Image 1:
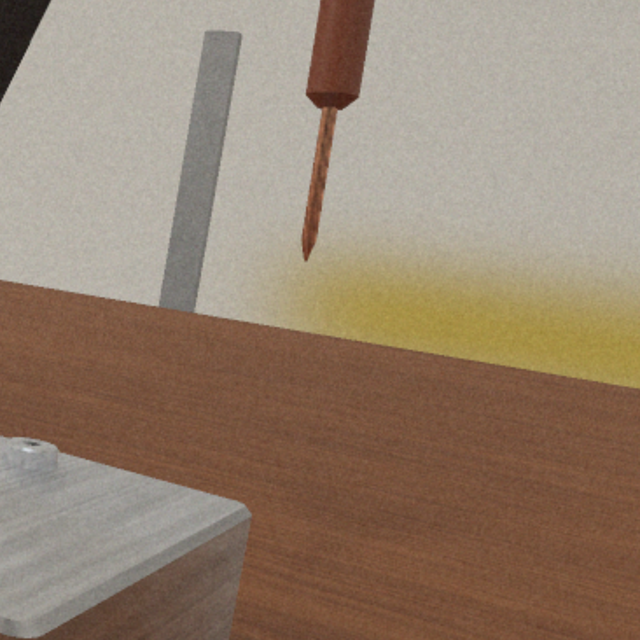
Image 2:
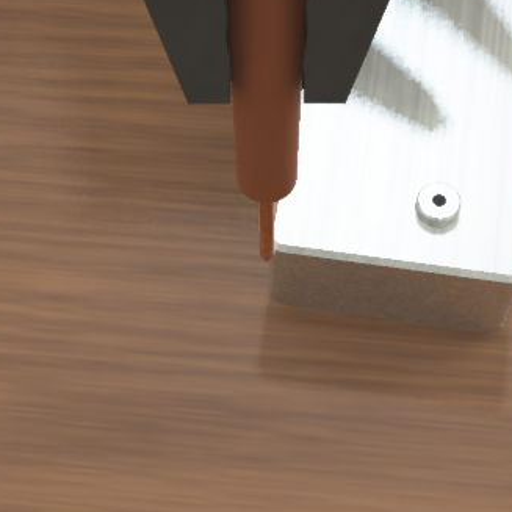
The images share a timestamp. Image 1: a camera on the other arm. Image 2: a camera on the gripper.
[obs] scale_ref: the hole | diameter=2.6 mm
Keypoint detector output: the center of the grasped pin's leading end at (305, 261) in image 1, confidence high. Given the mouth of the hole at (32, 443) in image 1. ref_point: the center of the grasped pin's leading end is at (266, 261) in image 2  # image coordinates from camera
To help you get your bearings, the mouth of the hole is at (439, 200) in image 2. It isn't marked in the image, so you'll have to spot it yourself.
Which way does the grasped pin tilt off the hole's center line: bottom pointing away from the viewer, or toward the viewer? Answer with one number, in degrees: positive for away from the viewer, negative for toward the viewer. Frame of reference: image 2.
1
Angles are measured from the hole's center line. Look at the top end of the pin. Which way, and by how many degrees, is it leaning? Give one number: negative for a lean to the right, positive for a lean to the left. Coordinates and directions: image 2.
-2°
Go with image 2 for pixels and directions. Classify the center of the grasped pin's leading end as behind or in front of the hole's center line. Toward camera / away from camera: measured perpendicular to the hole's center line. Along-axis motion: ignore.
In front
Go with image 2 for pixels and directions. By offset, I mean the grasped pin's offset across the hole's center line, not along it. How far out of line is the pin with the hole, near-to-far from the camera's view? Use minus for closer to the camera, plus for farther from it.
-30.7 mm
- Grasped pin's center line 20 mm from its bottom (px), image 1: (326, 129)
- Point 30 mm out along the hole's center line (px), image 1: (64, 239)
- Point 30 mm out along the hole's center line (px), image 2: (461, 105)
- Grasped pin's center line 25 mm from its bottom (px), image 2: (266, 176)
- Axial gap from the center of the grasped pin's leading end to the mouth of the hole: 31.2 mm
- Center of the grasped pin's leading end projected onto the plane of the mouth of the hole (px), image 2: (271, 343)
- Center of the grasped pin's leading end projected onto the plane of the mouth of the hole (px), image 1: (268, 460)
